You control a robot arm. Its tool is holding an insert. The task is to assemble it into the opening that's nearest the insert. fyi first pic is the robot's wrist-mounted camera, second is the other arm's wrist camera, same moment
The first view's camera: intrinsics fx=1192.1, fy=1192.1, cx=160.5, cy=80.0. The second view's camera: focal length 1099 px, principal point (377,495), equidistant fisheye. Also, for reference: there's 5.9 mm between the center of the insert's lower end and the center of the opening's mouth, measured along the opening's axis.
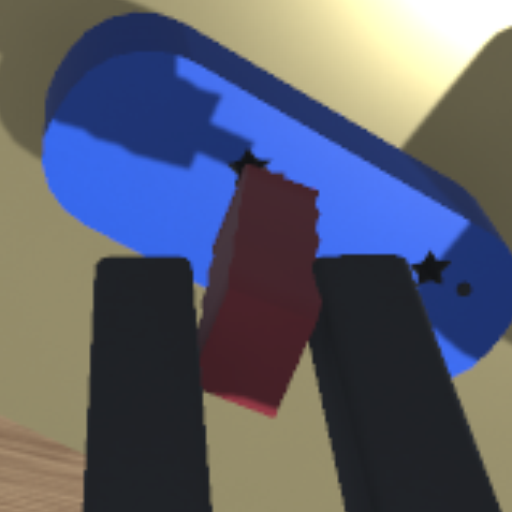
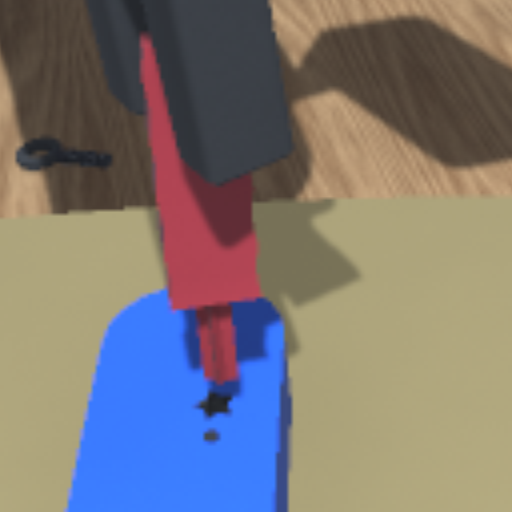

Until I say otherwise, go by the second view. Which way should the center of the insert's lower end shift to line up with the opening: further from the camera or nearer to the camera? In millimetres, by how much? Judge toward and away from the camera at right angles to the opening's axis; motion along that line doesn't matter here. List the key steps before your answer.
The second view: tip at (222,376), opening at (215,404)
The first view: tip at (268,181), opening at (248,168)
Let g be the gap along the axis, d the offset away from the second view's camera, and s the offset to the right in the second view
s ≈ 1.6 mm
In the second view it looks 3.3 mm out along the axis: 0.7 g + 0.71 d - 0.01 s = 3.3
In the first view it looks 2.2 mm out along the axis: 0.46 g - 0.55 d - 0.7 s = 2.2
Solving: g = 5.9 mm, d = -1.1 mm
Final answer: Further, 1.1 mm
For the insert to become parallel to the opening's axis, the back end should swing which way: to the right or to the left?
Left
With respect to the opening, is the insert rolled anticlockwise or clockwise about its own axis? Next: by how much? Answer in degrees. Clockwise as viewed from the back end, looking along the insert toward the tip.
Anticlockwise, 13 degrees
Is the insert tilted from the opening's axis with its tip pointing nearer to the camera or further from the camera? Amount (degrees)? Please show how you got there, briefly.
Tip at (222,376)
20 mm back along its center line: (206,229)
If it were straight, that would be at (201,250)
The difference has a component of 23.0 px further from the camera
At about 5.25 px/mm, that's 23.0 / 5.25 = 4.4 mm
Its back end leans asin(4.4 / 20) = 13° that way, so its tip points nearer to the camera
Final answer: Nearer, 13 degrees
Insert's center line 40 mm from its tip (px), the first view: (253,336)
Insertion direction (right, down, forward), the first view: [-0.07, -0.37, 0.93]
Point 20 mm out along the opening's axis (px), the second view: (193,286)
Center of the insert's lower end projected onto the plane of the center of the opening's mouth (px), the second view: (228,408)
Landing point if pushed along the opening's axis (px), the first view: (261,160)
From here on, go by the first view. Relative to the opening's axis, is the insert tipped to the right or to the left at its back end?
Left
